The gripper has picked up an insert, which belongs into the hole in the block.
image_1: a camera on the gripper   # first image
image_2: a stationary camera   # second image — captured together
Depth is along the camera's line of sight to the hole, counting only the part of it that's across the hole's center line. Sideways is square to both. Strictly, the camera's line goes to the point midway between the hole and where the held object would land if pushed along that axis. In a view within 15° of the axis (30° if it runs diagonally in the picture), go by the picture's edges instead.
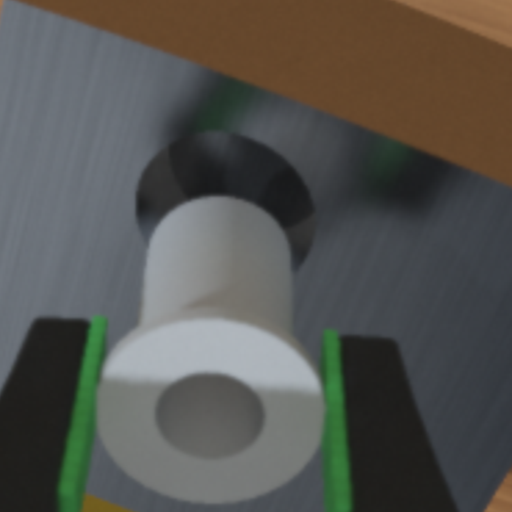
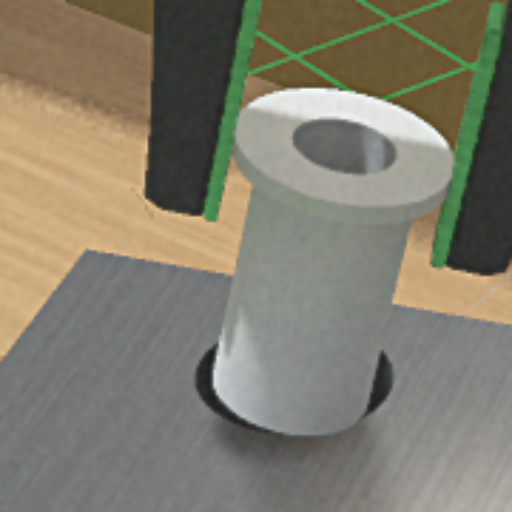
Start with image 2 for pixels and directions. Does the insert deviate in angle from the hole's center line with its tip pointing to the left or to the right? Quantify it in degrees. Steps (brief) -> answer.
Tip at [290, 388]
20 mm back along its center line: [327, 223]
If it were straight, that would be at [288, 220]
The difference has a component of 39.1 px to the right
At about 10.24 px/mm, that's 39.1 / 10.24 = 3.8 mm
Its rear end leans asin(3.8 / 20) = 11° that way, so its tip points to the left
Answer: left, 11°

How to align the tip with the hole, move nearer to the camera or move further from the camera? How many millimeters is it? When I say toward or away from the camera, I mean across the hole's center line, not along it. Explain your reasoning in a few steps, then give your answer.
Image 2: tip at [290, 388], hole at [294, 376]
Image 1: tip at [219, 259], hole at [224, 216]
Let g be the gap along the axis, d the offset away from image 2's camera, and s the offset to the right in image 2
s ≈ -0.4 mm
In image 2 it looks -1.2 mm out along the axis: 0.83 g + 0.56 d = -1.2
In image 1 it looks 4.7 mm out along the axis: 0.52 g - 0.78 d - 0.36 s = 4.7
Solving: g = 1.7 mm, d = -4.7 mm
Answer: further, 4.7 mm
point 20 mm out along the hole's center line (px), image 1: [179, 311]
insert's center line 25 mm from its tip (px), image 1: [211, 392]
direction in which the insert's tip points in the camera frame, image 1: [0.03, -0.62, 0.79]
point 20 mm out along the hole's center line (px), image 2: [292, 209]
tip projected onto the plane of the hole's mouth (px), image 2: [290, 402]
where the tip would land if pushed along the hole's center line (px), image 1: [222, 252]
